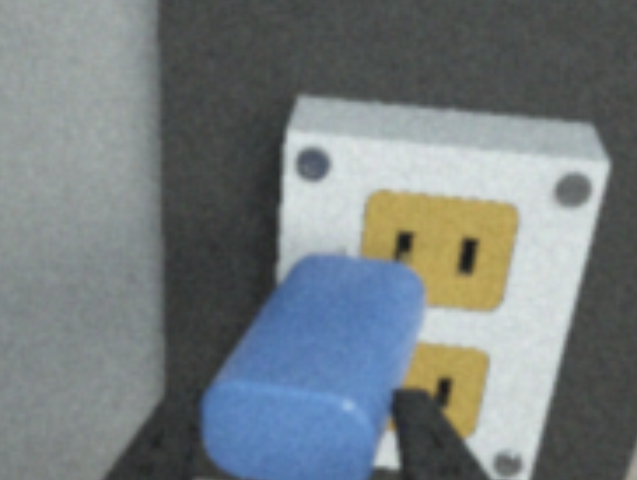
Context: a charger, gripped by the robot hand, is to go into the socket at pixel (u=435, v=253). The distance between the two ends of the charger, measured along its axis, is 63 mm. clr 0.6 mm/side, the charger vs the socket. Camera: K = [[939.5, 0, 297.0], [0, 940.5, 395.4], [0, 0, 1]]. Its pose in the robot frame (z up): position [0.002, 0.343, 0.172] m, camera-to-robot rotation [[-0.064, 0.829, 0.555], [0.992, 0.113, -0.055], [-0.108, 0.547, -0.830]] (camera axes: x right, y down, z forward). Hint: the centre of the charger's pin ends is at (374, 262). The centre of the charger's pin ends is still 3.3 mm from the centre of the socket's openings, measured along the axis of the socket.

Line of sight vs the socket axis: 24.7 deg
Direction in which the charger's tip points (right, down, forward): [0.27, -0.52, 0.81]
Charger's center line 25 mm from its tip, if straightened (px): (368, 324)
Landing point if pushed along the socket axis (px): (374, 255)
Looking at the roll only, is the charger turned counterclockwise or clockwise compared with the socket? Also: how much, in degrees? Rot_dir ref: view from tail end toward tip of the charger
3.6 deg counterclockwise
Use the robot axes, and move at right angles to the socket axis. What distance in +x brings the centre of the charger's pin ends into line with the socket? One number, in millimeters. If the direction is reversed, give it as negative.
-2
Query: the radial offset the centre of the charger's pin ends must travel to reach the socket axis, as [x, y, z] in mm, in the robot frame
[-1.9, 11.8, 0.0]
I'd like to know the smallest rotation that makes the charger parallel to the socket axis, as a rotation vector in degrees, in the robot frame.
[-9, 0, 0]
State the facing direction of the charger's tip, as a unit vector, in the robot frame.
[0.00, 0.16, -0.99]
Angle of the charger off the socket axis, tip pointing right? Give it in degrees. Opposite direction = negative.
9.4
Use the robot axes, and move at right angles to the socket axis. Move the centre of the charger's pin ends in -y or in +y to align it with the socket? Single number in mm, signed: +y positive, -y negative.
12
